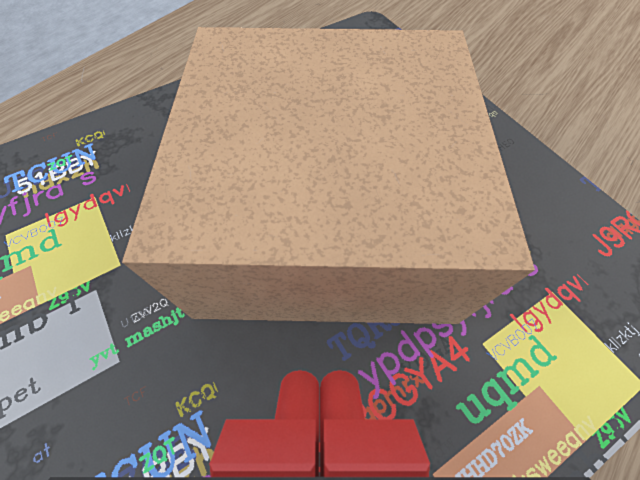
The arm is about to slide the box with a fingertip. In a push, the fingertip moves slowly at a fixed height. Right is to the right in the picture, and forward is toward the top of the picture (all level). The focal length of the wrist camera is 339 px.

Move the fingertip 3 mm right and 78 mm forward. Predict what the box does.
It slides along with almost no turn.

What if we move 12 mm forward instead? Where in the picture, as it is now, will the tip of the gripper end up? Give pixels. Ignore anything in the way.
[319, 357]

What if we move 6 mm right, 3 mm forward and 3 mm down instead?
[336, 383]
